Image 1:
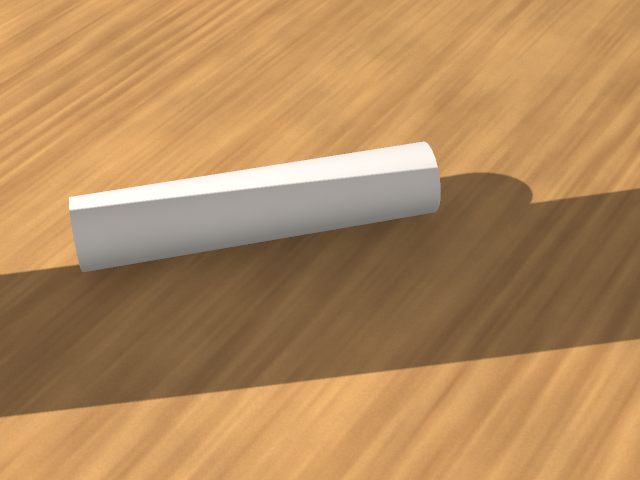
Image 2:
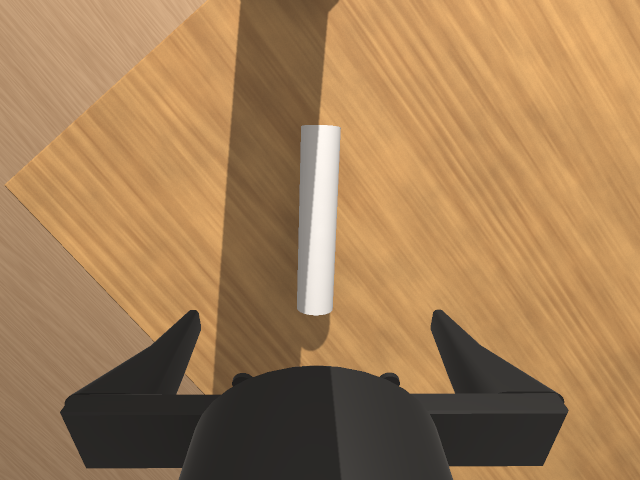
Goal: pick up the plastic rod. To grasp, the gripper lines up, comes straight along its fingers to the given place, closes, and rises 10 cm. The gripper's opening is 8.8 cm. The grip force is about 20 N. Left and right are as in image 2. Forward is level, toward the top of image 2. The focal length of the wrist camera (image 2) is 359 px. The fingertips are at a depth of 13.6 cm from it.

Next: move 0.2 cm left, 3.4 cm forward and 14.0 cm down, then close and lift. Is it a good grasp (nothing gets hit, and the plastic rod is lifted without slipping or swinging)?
Yes.
